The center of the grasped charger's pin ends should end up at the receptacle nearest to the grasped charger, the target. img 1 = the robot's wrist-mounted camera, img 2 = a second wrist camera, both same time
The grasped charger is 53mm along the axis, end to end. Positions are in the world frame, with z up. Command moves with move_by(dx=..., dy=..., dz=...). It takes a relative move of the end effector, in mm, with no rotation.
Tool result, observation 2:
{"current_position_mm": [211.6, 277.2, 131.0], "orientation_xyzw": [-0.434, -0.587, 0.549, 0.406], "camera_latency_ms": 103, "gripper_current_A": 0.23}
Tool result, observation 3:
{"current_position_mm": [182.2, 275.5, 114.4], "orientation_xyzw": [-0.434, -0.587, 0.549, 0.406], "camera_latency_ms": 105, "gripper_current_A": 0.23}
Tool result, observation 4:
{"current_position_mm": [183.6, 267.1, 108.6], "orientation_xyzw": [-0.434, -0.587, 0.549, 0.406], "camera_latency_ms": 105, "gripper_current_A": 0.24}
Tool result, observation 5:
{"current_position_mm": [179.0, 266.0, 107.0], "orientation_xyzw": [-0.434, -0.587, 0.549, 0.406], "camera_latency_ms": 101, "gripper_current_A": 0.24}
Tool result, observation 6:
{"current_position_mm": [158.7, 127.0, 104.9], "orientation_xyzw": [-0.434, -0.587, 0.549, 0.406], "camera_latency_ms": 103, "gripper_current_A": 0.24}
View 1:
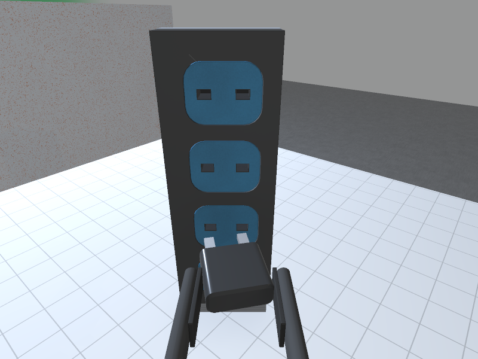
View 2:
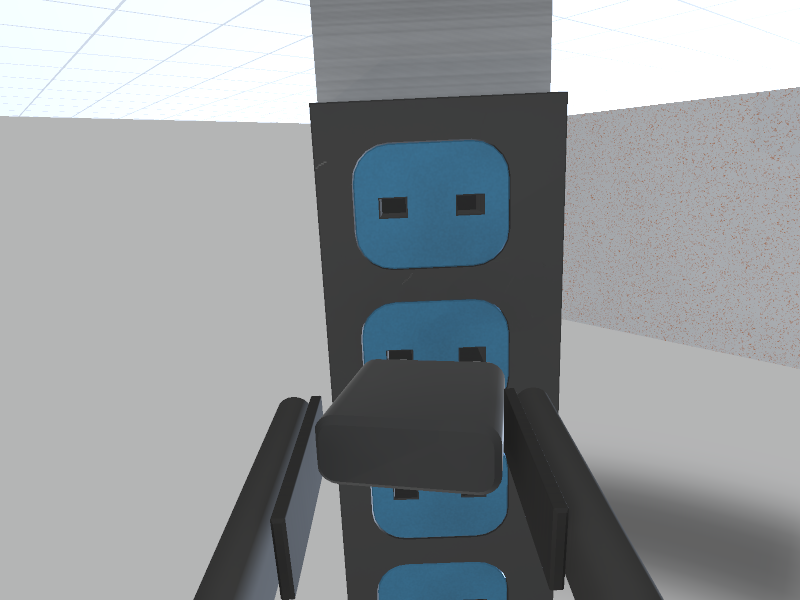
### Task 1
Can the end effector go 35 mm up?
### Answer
move_by(dx=0.0, dy=0.0, dz=35.0)
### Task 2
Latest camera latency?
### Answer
103 ms
